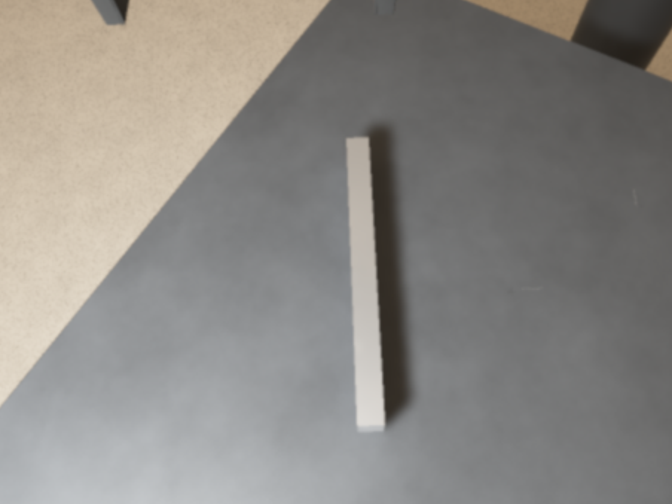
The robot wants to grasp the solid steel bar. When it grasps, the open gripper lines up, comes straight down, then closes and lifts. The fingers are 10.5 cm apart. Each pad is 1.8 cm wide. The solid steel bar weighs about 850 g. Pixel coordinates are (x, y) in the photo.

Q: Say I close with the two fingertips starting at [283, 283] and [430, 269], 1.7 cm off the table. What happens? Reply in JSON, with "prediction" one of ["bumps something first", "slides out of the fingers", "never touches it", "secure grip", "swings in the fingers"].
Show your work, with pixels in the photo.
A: Way in: clear.
The fingers overlap it by 1.3 cm from their tips.
Width at the pads: 1.7 cm
Once gripped, the pads press on it head-on.
Weight: about 850 g
Center of mass: [363, 274], 0.3 cm horizontally from the middle of where it's gripped
The pads can hold that.
Answer: {"prediction": "secure grip"}
